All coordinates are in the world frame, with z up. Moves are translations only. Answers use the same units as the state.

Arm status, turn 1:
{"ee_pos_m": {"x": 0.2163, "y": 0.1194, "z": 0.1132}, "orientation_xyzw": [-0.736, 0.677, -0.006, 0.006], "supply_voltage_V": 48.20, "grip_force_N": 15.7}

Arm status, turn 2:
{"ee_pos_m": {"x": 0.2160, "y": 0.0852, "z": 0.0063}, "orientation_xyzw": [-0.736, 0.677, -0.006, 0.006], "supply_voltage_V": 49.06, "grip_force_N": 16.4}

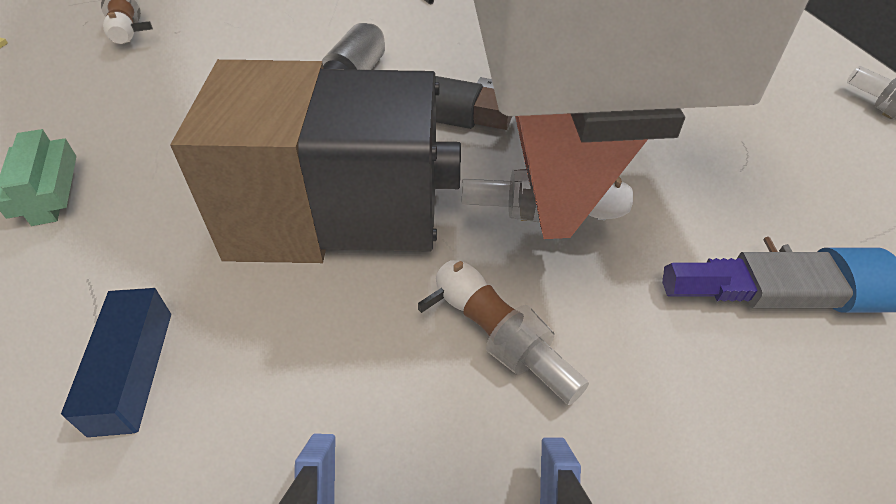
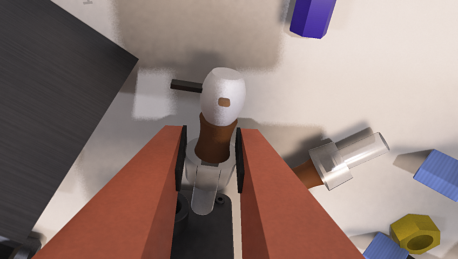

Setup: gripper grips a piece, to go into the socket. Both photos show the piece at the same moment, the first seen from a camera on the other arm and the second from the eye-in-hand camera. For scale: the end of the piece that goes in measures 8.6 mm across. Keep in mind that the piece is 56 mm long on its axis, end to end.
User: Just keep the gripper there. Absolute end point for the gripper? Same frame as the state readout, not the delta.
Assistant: {"x": 0.2160, "y": 0.0852, "z": 0.0063}
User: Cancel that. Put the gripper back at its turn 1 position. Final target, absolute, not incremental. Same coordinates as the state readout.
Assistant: {"x": 0.2163, "y": 0.1194, "z": 0.1132}
